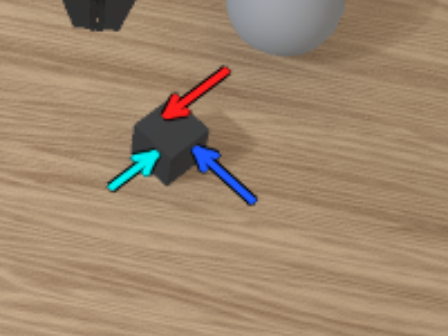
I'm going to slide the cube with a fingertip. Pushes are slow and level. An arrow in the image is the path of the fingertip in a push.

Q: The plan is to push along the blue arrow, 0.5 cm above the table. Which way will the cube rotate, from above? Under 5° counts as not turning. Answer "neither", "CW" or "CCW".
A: CCW
